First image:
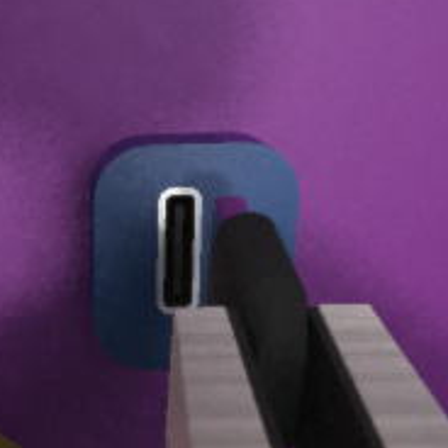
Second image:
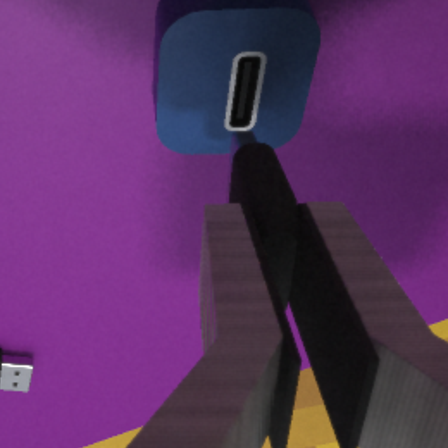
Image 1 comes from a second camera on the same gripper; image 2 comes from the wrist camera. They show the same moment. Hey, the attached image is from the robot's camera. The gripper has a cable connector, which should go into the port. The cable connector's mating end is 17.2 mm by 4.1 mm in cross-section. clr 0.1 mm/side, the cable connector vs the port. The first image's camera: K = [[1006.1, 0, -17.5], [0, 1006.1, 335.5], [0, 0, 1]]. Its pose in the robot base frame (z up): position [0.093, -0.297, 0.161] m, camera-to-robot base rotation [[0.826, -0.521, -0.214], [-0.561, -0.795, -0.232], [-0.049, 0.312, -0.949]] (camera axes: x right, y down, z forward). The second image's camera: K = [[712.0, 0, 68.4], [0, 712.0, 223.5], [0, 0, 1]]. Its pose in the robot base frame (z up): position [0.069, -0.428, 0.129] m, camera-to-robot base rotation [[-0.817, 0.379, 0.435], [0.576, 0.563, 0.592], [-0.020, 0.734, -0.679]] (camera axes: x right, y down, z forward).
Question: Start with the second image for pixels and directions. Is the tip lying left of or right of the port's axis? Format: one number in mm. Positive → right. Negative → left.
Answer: -4.2
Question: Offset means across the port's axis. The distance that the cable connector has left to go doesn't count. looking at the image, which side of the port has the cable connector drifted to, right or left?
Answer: left
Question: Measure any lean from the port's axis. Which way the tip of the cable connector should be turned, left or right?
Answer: It should be turned to the right.
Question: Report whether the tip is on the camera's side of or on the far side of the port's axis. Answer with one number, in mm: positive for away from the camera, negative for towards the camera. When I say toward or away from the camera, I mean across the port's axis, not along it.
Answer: 2.8
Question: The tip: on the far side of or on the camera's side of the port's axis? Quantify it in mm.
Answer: 2.8 mm to the far side
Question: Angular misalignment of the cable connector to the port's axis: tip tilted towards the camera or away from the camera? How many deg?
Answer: 14 degrees away
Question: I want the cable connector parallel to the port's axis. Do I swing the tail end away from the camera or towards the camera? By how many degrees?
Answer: 14 degrees away
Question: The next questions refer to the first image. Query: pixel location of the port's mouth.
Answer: [179, 251]
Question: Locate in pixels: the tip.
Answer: [224, 255]
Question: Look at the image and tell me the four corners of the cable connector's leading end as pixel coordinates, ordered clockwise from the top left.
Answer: [213, 195], [246, 195], [234, 311], [203, 311]
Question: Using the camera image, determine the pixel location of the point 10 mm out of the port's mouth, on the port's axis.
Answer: [188, 268]
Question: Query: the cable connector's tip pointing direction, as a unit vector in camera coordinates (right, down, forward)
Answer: [0.04, -0.54, 0.84]
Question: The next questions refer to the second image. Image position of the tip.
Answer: [239, 172]
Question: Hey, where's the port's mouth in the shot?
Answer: [244, 93]
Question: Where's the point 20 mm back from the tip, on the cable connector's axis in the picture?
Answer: [259, 231]
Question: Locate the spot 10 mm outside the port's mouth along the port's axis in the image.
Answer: [252, 125]
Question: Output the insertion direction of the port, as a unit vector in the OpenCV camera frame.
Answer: [0.02, -0.73, 0.68]
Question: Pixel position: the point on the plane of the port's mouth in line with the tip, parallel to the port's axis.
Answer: [226, 109]
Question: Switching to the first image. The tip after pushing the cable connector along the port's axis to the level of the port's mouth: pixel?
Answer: [201, 225]
